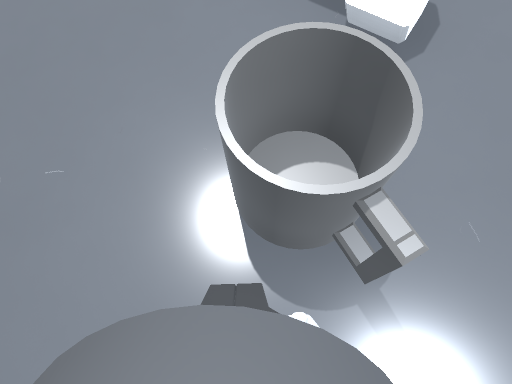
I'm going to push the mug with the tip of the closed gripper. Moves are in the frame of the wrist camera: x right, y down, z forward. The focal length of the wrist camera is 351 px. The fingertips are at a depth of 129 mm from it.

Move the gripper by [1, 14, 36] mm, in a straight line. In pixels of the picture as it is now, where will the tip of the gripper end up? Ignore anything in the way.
[242, 304]

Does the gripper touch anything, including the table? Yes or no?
No
